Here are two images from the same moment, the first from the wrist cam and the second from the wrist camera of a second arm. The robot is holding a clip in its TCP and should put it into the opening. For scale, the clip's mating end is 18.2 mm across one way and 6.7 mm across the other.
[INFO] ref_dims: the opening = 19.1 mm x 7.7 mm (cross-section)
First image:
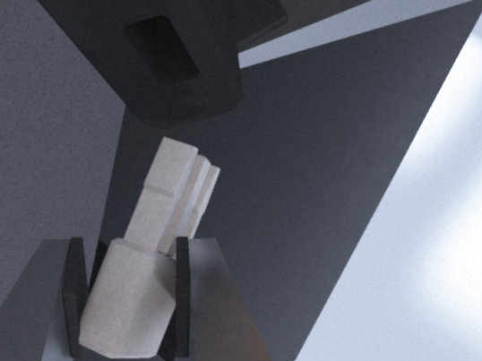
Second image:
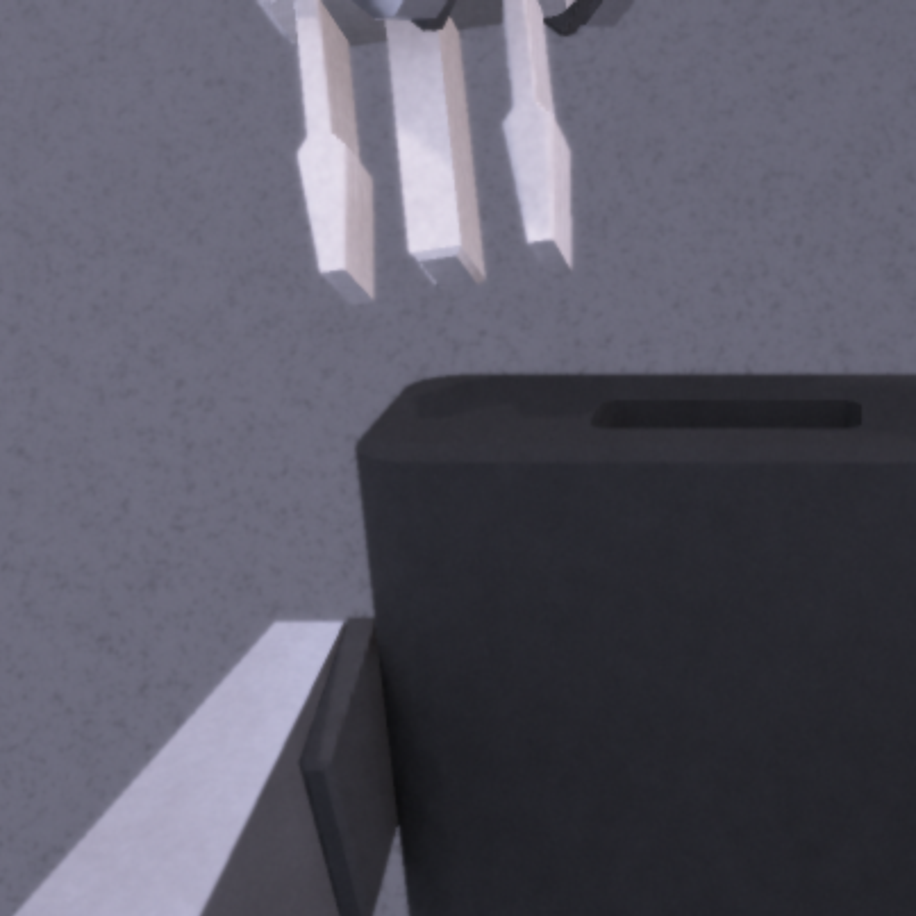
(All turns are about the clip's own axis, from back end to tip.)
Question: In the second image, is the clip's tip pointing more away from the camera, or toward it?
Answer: Toward

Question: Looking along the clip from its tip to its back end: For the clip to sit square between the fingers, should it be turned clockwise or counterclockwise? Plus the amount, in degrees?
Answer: Counterclockwise, 22 degrees

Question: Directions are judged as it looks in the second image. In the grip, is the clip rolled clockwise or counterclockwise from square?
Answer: Clockwise
